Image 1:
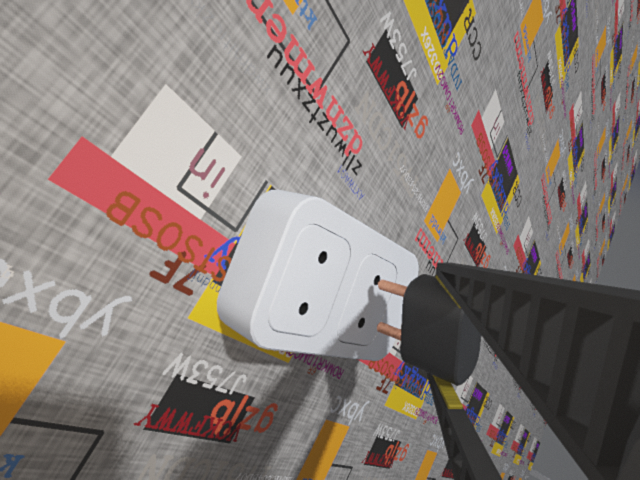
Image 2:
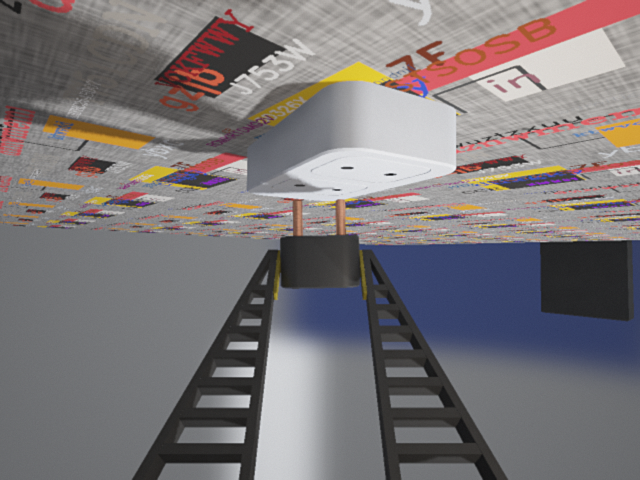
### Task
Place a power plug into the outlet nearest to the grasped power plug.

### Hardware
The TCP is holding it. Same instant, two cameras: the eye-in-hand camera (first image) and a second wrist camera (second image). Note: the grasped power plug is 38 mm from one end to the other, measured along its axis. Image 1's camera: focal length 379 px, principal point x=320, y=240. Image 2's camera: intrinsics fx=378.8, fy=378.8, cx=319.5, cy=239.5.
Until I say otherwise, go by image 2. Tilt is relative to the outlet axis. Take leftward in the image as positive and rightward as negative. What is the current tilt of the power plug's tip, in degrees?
2°
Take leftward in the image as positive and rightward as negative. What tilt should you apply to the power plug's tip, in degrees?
-2°
